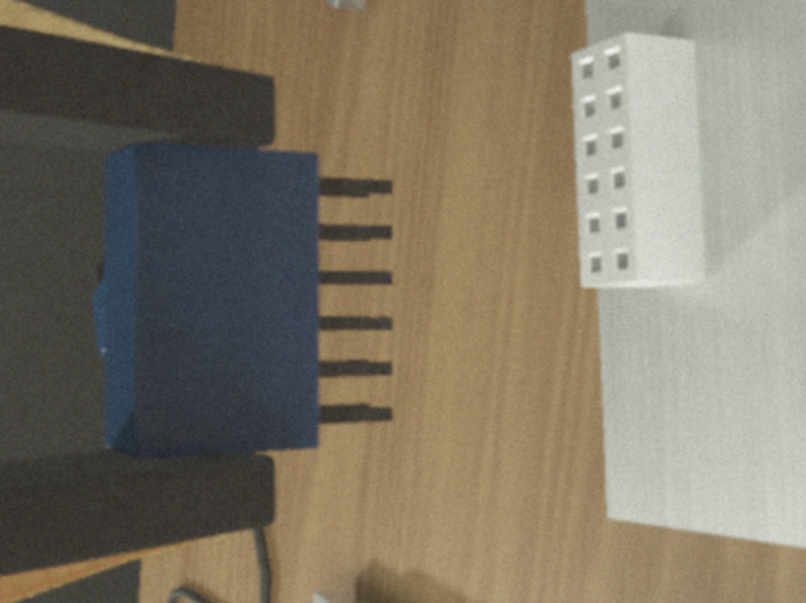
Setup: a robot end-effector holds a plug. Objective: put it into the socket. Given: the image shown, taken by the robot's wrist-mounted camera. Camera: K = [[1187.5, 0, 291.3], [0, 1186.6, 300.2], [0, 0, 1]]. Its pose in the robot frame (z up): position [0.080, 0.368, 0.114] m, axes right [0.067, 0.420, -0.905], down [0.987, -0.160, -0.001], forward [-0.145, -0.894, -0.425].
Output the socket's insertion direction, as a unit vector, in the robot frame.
[0.00, 0.00, -1.00]
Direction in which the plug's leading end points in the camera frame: [0.91, 0.00, 0.42]
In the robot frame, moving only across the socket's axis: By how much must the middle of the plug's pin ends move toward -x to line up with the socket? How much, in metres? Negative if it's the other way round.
0.0177
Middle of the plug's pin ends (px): (377,300)
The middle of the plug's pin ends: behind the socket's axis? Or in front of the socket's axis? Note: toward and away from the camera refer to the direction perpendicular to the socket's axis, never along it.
In front
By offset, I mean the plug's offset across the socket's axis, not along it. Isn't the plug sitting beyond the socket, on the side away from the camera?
No
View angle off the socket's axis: 50°
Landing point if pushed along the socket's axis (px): (612,300)
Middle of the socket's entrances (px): (603,162)
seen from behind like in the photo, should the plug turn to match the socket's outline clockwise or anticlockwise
anticlockwise
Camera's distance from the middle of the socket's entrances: 15.8 cm
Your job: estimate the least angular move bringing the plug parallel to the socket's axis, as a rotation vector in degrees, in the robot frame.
[0, 0, 0]
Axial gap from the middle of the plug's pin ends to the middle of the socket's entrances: 0.0339 m
